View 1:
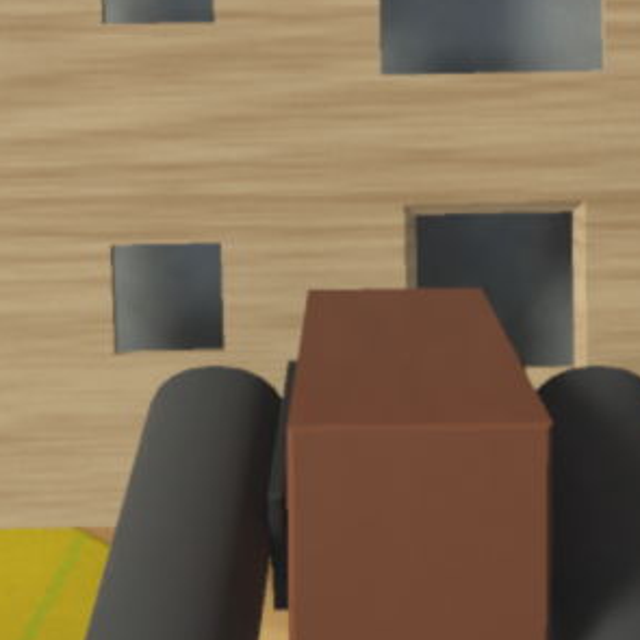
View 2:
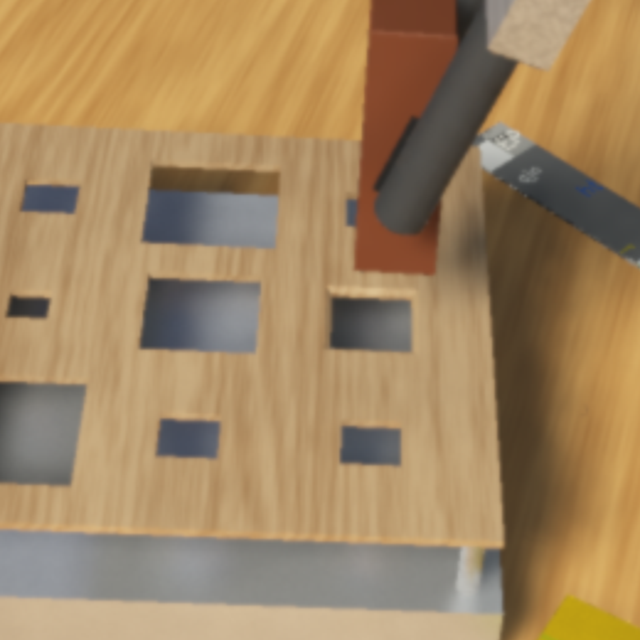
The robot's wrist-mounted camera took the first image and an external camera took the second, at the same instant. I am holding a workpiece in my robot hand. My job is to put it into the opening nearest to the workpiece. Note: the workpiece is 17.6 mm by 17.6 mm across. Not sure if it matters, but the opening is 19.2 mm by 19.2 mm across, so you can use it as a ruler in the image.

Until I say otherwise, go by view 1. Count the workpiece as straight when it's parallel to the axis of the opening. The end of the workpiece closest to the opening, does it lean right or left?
It leans left.
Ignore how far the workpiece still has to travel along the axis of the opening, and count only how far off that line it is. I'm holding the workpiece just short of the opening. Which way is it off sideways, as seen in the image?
Left.
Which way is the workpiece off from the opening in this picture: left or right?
left
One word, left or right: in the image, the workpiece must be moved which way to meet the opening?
right
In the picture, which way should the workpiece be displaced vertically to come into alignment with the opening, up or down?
Up
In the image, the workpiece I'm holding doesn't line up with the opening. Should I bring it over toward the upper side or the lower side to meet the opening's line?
upper
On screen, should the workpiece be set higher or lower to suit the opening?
higher
